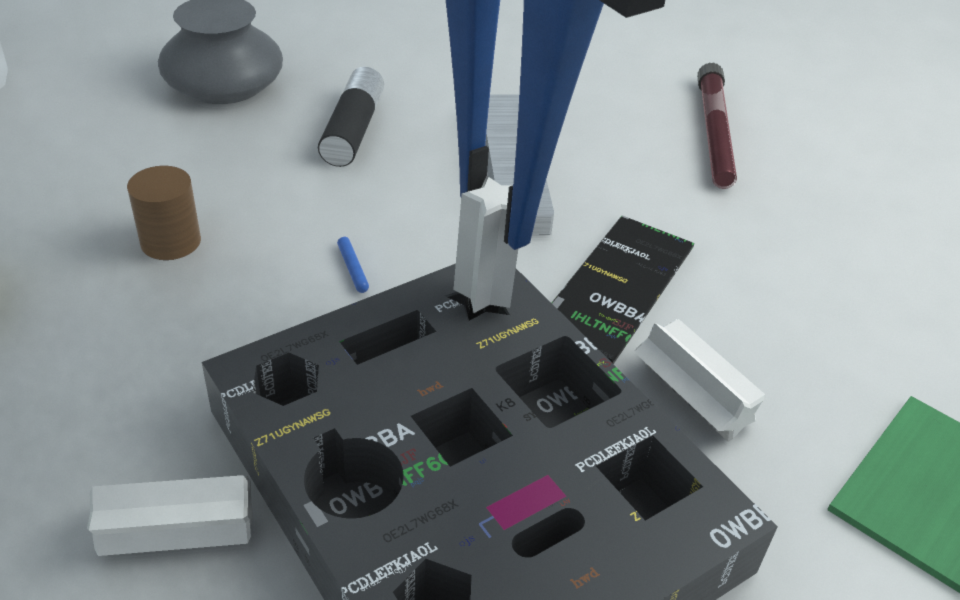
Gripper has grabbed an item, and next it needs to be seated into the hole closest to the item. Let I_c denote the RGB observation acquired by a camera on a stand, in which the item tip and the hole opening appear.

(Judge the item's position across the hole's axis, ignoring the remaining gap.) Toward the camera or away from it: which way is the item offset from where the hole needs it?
Toward

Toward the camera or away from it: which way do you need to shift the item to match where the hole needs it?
Away

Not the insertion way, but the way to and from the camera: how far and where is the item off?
2 mm too close to the camera

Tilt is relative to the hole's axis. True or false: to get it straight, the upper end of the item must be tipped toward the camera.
False

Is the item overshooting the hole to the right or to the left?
right
